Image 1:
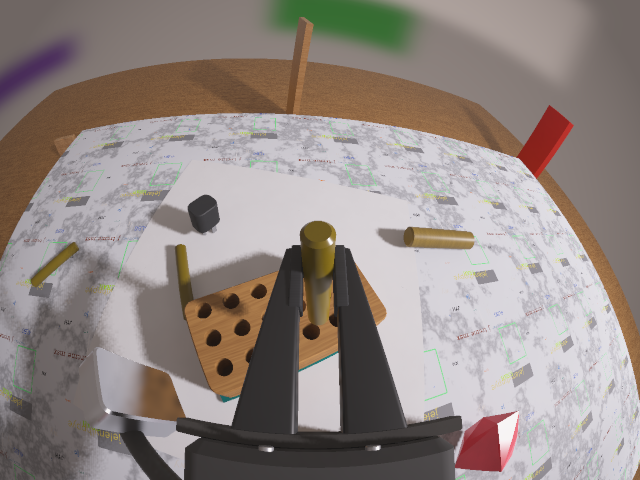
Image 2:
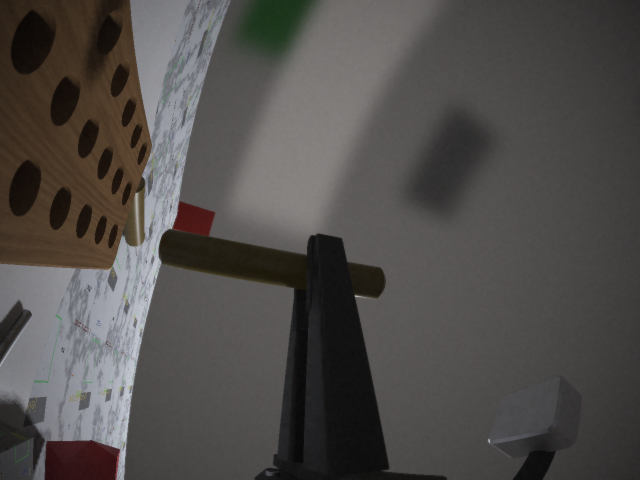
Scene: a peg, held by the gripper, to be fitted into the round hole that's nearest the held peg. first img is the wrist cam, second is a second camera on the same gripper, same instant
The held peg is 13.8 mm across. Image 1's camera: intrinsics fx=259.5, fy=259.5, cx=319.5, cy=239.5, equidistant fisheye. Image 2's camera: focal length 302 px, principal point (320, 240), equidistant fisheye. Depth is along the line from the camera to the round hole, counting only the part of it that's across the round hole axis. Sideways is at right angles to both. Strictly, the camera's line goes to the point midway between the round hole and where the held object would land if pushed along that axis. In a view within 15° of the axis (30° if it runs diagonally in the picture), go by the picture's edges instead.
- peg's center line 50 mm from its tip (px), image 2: (290, 269)
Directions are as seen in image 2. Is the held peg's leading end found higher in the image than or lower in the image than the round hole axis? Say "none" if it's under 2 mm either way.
none
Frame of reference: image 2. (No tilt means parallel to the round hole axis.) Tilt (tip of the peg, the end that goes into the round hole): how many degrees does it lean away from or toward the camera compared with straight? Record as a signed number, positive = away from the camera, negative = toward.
8.2°
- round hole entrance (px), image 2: (84, 220)
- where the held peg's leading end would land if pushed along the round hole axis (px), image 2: (84, 220)
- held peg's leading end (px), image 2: (162, 245)
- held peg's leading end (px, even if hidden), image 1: (318, 316)
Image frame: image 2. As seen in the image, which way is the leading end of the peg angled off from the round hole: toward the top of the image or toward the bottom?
bottom
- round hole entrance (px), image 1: (311, 331)
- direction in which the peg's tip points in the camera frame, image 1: [0.00, 0.61, 0.79]
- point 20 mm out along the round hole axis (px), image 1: (315, 323)
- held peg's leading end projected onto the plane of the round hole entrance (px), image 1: (311, 331)
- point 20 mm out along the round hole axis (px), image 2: (128, 235)
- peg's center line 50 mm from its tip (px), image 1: (318, 280)
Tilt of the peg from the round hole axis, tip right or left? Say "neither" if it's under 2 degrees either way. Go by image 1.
right
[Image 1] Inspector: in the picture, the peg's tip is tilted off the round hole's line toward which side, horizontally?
Right
